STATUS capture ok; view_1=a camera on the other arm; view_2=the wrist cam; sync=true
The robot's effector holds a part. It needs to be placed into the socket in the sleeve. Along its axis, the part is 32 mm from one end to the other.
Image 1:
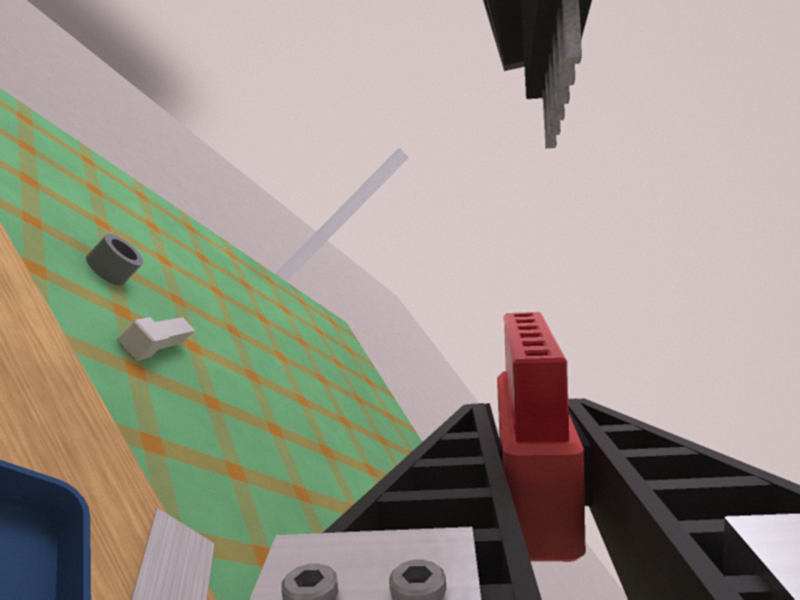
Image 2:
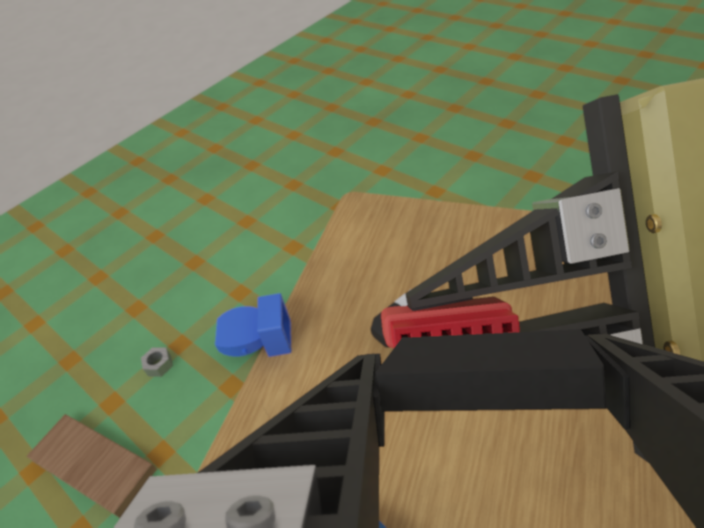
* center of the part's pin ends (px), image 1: [560, 110]
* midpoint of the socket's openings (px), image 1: [529, 331]
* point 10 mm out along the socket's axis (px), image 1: [527, 258]
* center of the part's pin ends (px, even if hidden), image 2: [489, 338]
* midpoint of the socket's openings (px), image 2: [457, 333]
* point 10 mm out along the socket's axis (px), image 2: [465, 342]
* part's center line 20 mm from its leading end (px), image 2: [487, 366]
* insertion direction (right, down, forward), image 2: [-0.01, -0.08, 1.00]
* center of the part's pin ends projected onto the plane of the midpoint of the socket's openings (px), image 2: [460, 314]
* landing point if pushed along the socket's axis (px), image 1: [566, 331]
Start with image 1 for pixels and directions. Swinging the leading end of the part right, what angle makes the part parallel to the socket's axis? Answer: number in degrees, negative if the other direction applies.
-1.1
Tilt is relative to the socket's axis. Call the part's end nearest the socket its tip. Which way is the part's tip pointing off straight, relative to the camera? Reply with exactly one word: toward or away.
toward
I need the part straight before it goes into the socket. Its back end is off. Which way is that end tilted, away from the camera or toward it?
Away from the camera.
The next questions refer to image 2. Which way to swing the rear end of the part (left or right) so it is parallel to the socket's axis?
right
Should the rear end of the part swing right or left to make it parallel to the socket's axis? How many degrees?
15.7 deg right
